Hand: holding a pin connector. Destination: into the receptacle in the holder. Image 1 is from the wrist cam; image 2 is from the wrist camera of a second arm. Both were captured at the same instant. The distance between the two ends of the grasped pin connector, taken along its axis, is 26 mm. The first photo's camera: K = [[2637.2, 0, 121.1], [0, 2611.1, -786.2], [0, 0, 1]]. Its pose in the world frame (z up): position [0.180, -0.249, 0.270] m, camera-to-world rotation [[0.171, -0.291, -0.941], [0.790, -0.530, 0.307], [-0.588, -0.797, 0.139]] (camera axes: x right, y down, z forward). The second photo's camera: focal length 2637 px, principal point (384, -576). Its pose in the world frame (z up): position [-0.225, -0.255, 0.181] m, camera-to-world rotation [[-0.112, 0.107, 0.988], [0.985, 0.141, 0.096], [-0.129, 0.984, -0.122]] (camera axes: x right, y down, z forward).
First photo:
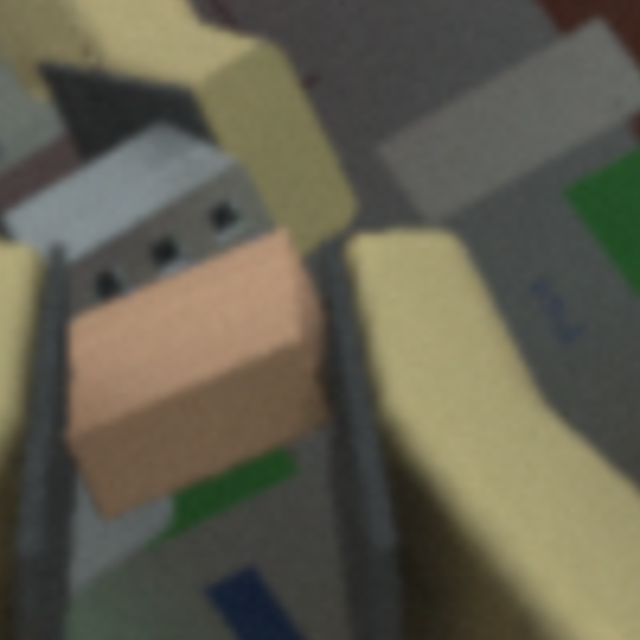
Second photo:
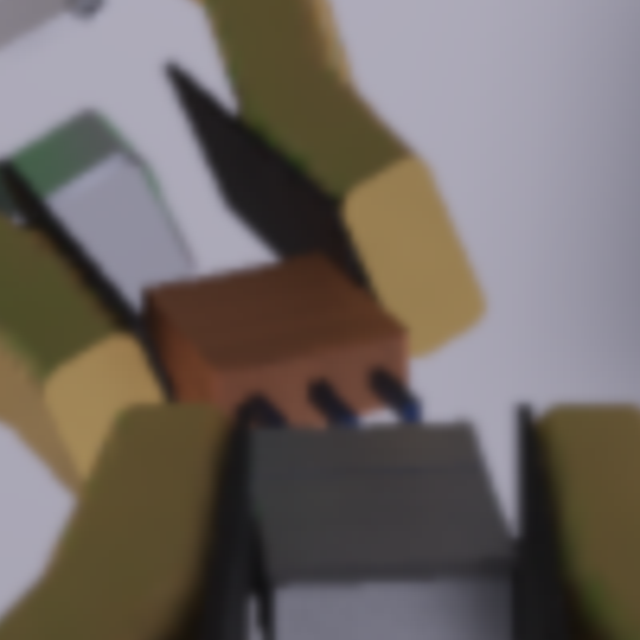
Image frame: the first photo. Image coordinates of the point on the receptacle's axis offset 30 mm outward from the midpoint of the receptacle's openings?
(284, 334)

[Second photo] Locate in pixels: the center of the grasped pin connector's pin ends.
(350, 427)

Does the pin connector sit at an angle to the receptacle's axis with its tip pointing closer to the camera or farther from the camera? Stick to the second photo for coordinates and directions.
farther

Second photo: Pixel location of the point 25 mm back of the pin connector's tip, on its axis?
(236, 306)

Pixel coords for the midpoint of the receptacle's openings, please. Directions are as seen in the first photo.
(167, 253)

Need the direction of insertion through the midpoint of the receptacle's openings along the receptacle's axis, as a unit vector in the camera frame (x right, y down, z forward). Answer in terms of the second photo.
[0.10, 0.00, -1.00]

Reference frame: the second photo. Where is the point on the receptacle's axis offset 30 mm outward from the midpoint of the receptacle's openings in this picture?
(328, 327)

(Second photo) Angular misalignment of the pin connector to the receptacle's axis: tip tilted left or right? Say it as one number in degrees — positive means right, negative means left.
16

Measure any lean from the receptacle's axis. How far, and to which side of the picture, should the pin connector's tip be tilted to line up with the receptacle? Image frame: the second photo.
16° to the left

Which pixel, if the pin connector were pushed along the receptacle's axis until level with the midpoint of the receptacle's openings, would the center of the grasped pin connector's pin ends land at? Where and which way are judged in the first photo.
(167, 253)

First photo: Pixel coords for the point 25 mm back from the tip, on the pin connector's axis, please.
(200, 424)

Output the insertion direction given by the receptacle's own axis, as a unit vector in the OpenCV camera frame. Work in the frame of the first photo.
[-0.23, 0.20, 0.95]

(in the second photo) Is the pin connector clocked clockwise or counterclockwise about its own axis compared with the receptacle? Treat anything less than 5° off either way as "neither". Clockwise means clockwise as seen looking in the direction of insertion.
neither

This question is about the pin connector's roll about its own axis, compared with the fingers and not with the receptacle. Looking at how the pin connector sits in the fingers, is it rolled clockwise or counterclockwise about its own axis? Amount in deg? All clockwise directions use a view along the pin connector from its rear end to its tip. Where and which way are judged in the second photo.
counterclockwise, 22°

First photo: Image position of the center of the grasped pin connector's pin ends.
(195, 272)

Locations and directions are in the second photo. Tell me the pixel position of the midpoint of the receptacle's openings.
(360, 469)

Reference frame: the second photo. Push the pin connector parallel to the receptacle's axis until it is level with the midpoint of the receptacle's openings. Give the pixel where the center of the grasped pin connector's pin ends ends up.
(360, 469)

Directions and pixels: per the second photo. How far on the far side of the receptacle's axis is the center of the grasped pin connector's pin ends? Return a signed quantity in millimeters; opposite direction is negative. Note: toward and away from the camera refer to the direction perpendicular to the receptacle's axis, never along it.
0
